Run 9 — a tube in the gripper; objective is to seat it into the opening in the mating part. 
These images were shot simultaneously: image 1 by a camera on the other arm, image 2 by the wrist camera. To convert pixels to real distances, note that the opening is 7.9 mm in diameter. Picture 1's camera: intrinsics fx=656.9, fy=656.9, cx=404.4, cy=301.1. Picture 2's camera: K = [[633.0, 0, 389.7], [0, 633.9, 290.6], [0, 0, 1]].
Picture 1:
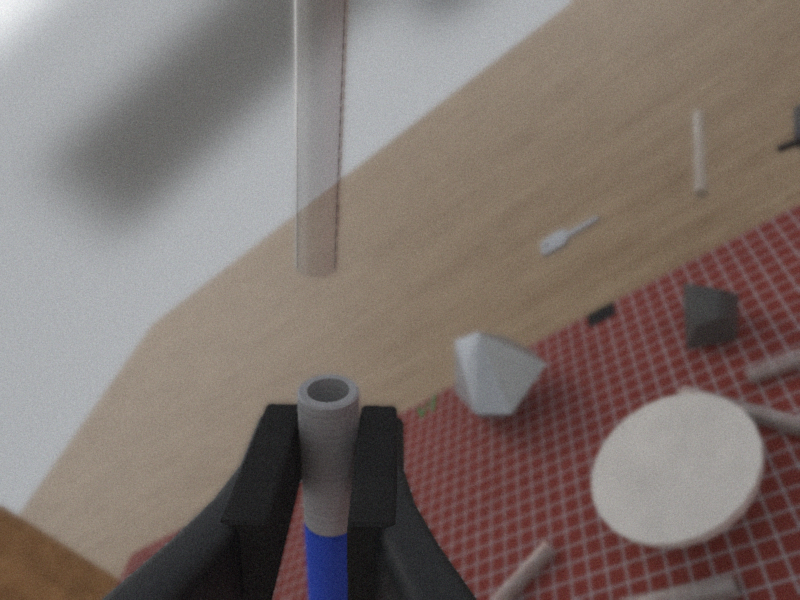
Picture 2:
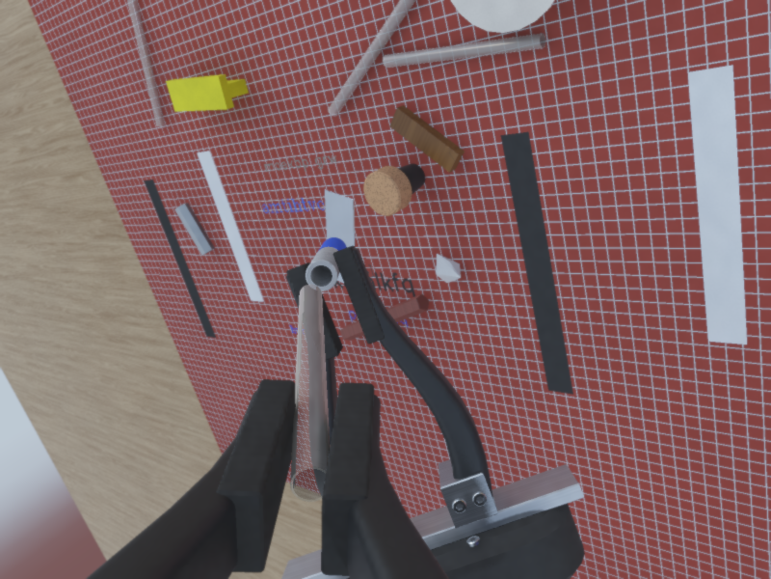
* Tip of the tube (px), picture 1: [316, 266]
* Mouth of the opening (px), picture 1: [328, 389]
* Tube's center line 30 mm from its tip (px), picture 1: [319, 86]
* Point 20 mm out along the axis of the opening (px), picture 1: [325, 292]
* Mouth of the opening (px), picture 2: [321, 275]
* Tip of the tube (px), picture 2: [310, 294]
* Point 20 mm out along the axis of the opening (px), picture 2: [315, 288]
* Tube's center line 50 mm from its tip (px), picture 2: [310, 360]
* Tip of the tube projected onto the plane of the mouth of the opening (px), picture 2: [318, 278]
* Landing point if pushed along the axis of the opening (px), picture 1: [320, 391]
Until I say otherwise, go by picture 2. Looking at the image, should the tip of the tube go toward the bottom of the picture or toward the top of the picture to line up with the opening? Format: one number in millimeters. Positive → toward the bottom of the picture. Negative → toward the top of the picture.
-1.1
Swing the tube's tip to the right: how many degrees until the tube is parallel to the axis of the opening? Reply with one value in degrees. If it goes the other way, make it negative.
6
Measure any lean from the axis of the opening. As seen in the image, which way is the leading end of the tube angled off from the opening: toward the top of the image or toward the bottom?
top
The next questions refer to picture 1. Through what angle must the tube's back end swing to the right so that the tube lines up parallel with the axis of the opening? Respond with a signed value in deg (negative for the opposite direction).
-3
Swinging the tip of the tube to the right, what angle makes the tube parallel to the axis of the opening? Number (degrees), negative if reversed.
3
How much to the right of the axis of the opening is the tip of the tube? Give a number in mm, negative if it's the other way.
-1.4
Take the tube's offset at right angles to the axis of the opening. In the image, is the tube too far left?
Yes
